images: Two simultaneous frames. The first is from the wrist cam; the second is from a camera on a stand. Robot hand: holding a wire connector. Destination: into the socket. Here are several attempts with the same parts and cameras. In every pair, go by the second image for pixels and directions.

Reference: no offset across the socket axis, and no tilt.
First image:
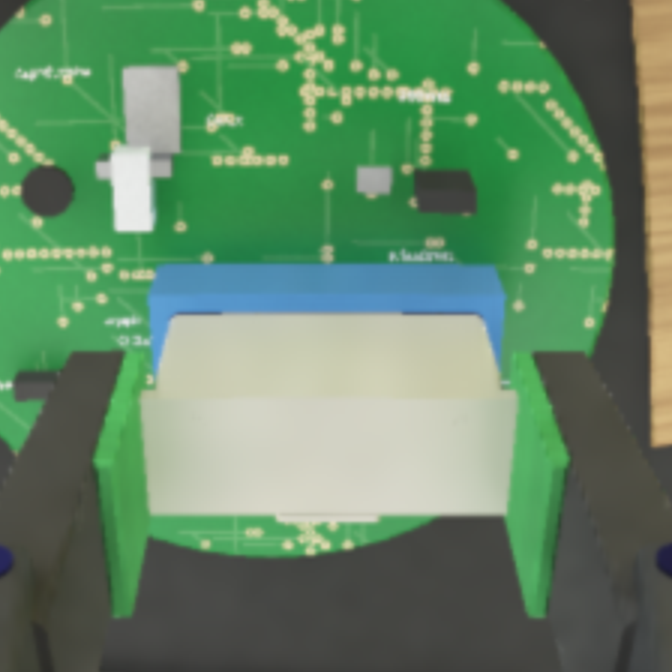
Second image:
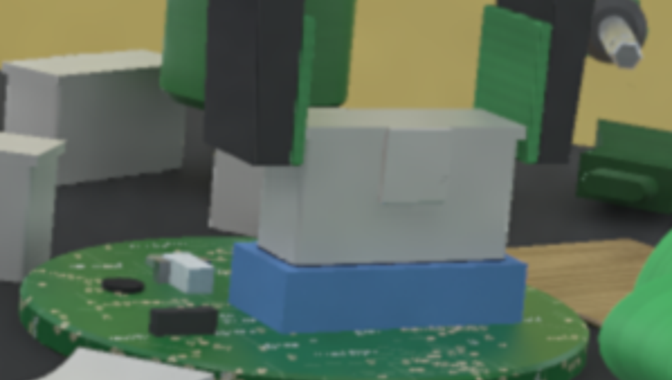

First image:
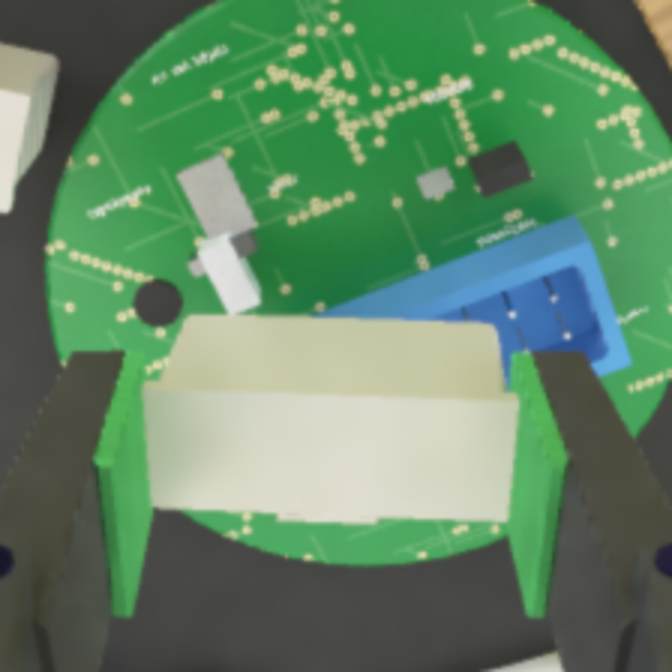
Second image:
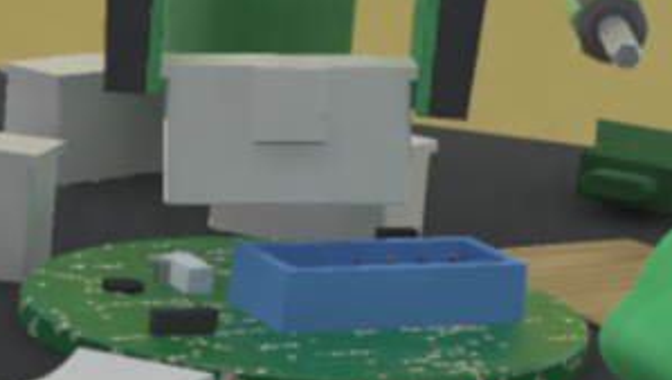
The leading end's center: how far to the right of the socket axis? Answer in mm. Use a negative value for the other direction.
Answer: -16.2
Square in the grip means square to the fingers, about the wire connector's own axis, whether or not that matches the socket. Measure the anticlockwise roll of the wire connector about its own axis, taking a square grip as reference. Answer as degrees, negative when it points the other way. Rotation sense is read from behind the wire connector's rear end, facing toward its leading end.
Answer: 0
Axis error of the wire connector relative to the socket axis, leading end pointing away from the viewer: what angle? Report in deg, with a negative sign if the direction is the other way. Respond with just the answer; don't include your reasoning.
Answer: -2
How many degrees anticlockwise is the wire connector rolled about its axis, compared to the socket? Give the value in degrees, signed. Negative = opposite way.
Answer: -24
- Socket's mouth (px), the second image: (382, 253)
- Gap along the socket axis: 7.6 mm

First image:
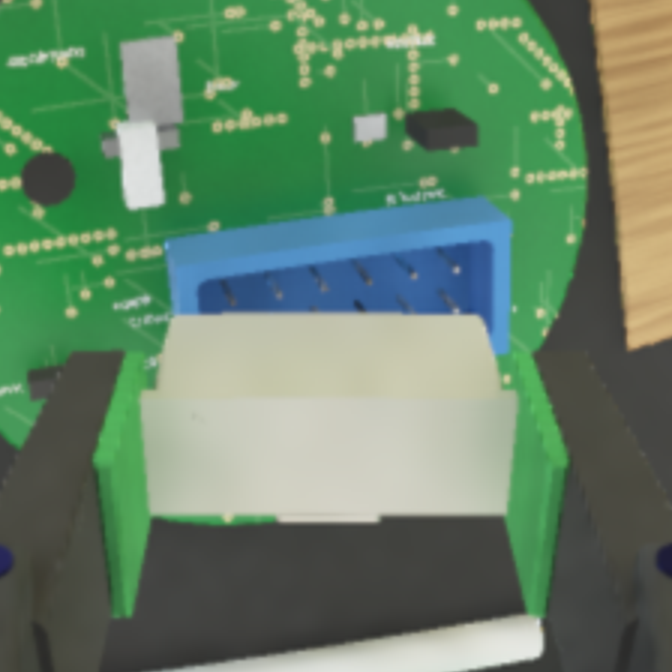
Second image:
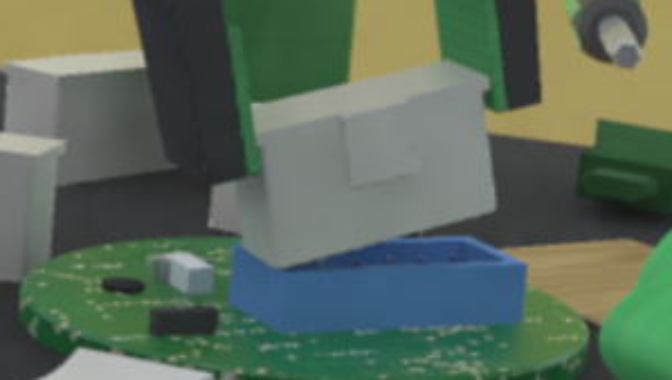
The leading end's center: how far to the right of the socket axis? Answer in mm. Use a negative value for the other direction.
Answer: -2.1
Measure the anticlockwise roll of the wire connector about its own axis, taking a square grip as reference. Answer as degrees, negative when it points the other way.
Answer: 0
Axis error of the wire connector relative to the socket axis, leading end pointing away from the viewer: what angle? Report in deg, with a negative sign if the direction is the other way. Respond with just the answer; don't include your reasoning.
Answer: +7
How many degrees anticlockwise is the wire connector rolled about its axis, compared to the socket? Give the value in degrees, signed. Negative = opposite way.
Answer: -3
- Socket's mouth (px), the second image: (382, 253)
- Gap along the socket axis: 5.2 mm

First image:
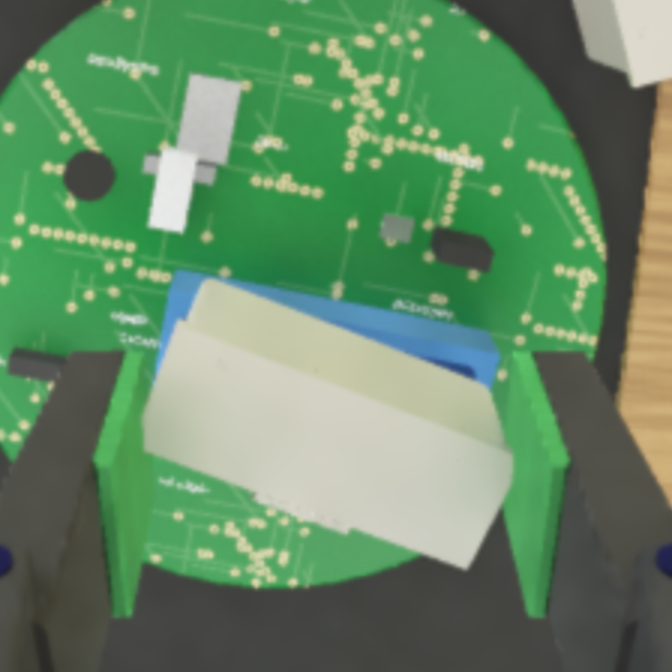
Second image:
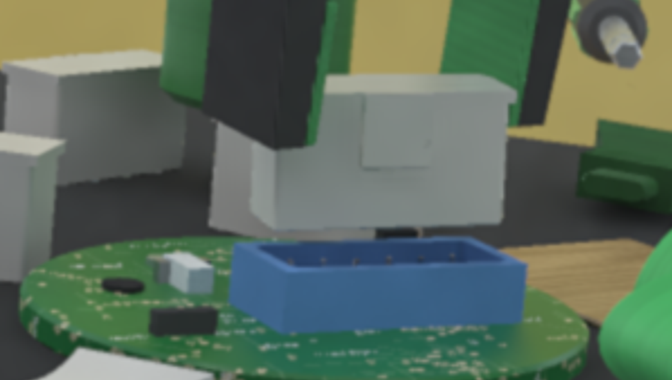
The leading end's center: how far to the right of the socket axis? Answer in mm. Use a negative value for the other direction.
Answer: -1.5
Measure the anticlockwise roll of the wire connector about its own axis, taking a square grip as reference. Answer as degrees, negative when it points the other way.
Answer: -22
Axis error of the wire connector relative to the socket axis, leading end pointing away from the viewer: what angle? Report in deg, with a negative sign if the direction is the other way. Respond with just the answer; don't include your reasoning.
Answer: +1
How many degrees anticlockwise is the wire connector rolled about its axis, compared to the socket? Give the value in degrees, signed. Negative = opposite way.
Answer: -10
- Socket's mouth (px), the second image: (382, 253)
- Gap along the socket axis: 5.2 mm

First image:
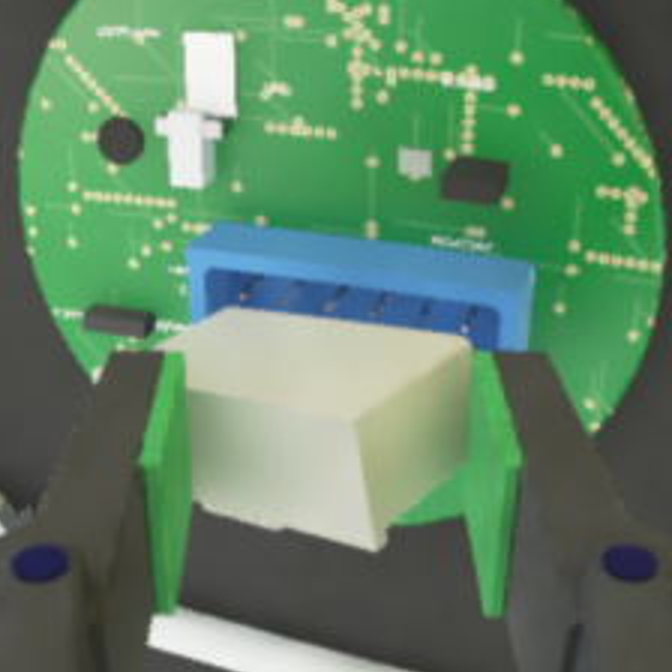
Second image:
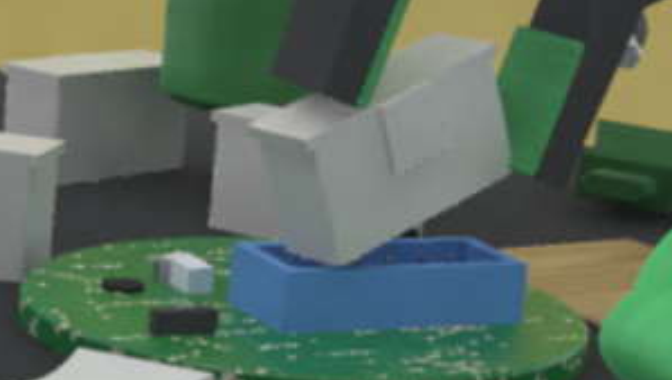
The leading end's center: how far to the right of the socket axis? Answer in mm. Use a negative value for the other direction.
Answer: +2.6
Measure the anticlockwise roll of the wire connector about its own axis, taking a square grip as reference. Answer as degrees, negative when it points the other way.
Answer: +13
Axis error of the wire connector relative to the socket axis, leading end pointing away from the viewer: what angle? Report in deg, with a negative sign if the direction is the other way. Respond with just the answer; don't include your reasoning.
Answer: +12
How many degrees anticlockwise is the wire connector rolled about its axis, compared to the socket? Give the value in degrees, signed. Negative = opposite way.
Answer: +12
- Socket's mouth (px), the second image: (382, 253)
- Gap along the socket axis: 7.4 mm
